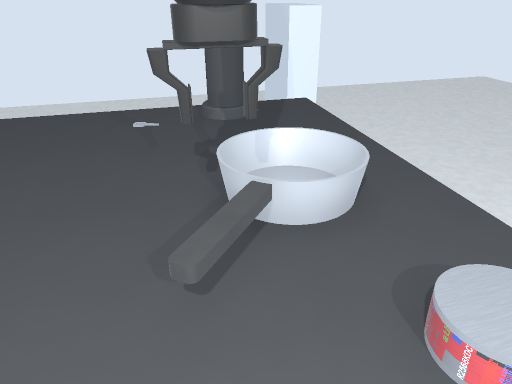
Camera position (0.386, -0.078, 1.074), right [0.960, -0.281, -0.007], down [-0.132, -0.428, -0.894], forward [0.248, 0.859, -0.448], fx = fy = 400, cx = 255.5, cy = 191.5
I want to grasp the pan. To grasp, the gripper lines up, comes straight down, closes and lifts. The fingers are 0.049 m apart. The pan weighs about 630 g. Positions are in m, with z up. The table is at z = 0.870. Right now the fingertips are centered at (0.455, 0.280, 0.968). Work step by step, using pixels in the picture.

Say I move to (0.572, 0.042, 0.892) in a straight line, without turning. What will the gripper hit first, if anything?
Path of the gripper's tip: (219, 119) to (508, 340)
Height above the table: 0.098 m to 0.022 m
After 0.229 m, a finger hits the can at (464, 274).
Answer: The can
